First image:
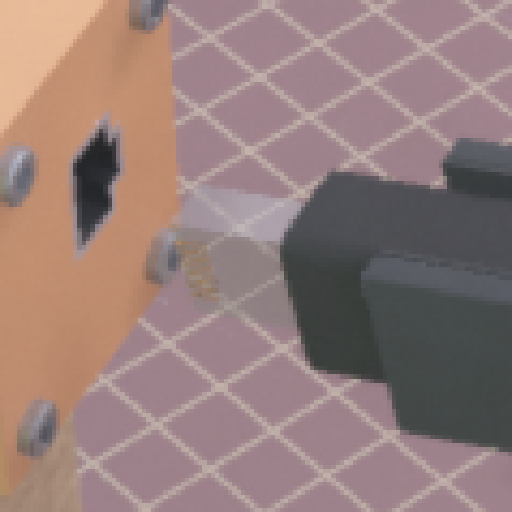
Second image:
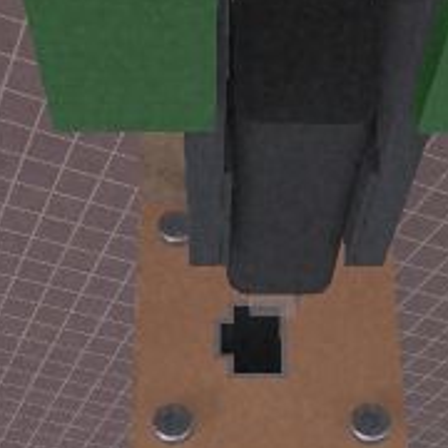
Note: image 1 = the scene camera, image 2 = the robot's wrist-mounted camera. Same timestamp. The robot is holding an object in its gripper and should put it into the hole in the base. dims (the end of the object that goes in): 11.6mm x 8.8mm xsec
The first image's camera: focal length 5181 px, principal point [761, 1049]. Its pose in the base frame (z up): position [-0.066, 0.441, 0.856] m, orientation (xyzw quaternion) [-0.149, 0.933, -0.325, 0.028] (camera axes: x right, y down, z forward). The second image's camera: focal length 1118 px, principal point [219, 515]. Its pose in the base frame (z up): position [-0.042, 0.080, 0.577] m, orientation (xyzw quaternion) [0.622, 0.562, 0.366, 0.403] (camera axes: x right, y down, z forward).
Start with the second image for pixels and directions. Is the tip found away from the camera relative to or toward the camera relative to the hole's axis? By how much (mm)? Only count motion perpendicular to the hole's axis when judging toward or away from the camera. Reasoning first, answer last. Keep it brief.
The second image: tip at [272, 279], hole at [257, 339]
The first image: tip at [194, 247], hole at [92, 186]
Let g be the gap along the axis, d the offset away from the second image's camera, and s the offset to the right in the second image
s ≈ 1.6 mm
In the second image it looks 8.6 mm out along the axis: 0.55 g + 0.84 d - 0.01 s = 8.6
In the first image it looks 11.9 mm out along the axis: 0.93 g + 0.25 d - 0.28 s = 11.9
Solving: g = 12.8 mm, d = 1.9 mm
Answer: 1.9 mm away
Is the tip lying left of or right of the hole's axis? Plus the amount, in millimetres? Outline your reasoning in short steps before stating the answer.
Tip at [272, 279], hole at [257, 339]
Gap along the axis ≈ 12.7 mm
Pushed straight in, it lands at [268, 329]
Its miss has a component of 10.4 px right
Scale that way ≈ 6.46 px/mm
Offset = 10.4 / 6.46 = 1.6 mm
Answer: 1.6 mm right
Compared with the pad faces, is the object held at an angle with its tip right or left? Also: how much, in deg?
0 deg
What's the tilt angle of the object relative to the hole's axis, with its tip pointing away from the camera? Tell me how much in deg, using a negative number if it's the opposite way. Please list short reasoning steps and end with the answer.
If it were straight, the object would be seen about 36° from end-on
It's seen about 25° from end-on
Its rear end leans 36 - 25 = 11° toward the camera, so its tip points away from the camera
Answer: 11
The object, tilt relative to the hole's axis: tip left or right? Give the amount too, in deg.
1 deg left
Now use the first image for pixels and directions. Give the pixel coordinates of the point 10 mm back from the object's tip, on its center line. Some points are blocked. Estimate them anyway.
[278, 262]
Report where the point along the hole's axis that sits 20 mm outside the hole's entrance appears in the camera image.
[264, 244]
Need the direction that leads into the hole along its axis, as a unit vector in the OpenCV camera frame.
[-0.92, -0.34, 0.21]
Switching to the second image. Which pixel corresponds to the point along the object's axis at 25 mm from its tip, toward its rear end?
[283, 193]
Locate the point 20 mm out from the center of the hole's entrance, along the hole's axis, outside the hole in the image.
[262, 259]
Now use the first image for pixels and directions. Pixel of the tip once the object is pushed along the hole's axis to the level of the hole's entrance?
[85, 210]
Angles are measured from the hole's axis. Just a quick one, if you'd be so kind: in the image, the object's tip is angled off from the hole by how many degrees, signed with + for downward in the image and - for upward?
+7°
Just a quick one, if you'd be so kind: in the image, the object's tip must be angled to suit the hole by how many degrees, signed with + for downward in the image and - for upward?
-7°
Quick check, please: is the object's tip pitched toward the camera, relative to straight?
No
